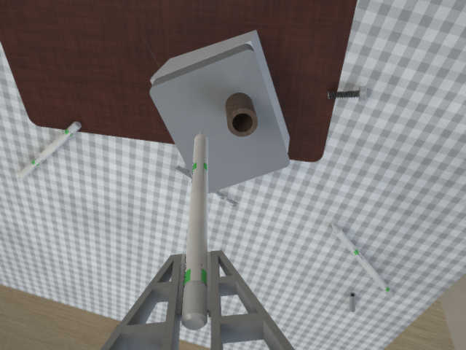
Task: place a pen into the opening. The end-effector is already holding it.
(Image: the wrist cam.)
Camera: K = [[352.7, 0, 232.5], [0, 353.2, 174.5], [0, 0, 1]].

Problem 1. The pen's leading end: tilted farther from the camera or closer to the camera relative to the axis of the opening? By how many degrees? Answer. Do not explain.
0 degrees
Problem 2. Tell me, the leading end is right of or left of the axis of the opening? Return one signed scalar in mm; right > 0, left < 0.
-26.2
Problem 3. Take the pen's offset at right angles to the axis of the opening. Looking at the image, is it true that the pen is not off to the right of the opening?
Yes
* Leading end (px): (201, 131)
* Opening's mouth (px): (242, 122)
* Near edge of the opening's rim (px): (242, 113)
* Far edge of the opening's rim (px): (243, 132)
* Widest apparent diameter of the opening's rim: 21 px
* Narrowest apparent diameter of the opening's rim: 19 px
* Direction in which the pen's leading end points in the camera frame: [-0.06, -0.53, 0.85]
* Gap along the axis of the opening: 9.9 mm
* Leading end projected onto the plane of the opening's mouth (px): (201, 124)
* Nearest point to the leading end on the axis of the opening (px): (243, 129)
